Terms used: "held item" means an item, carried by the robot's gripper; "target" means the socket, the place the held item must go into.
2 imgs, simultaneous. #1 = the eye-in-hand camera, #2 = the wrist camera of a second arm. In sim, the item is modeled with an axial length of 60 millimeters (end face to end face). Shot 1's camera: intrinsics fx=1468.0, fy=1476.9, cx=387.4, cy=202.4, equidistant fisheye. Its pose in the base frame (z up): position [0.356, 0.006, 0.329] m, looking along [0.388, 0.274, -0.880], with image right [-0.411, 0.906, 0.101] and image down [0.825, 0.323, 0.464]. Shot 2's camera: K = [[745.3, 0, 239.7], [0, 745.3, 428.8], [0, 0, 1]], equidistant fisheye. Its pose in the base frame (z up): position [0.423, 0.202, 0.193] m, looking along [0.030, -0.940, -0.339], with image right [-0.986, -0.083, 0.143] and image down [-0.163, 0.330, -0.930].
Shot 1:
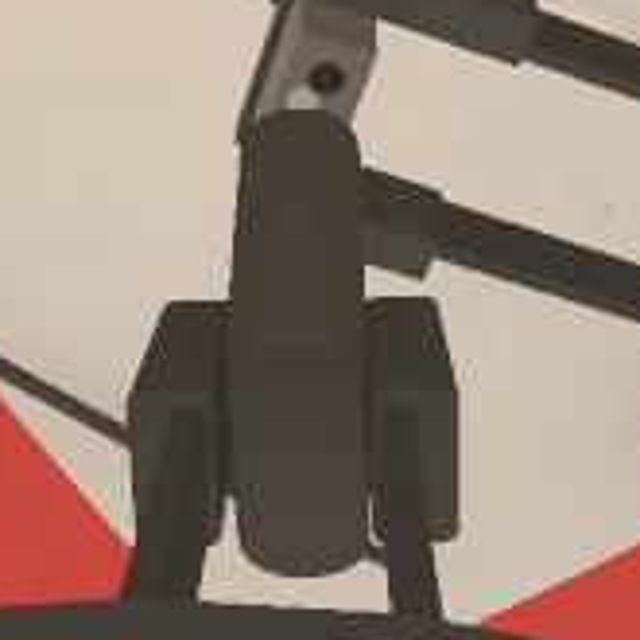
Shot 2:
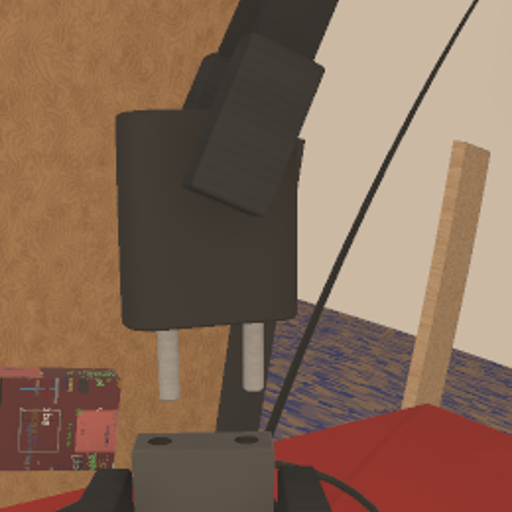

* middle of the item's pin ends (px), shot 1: (304, 158)
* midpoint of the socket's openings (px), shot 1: (306, 132)
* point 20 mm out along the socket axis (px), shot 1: (305, 213)
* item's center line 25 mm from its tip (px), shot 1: (302, 270)
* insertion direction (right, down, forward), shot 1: [-0.04, -0.58, 0.81]
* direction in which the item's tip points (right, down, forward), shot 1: [-0.04, -0.58, 0.81]
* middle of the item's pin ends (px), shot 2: (212, 394)
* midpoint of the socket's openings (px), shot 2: (203, 440)
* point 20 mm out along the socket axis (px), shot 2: (200, 351)
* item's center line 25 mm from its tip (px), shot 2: (210, 279)
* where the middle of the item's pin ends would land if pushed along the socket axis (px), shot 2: (213, 438)
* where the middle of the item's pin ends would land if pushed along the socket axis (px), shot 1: (305, 118)
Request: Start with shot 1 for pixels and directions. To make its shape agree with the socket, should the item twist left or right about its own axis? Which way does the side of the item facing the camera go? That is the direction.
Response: right
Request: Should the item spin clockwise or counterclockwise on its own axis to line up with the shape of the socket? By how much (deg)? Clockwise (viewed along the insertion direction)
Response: 19° clockwise
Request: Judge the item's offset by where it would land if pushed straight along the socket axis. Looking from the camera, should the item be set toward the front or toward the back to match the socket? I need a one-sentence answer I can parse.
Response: It should be set toward the back.
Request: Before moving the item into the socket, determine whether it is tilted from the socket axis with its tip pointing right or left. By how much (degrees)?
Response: 0°
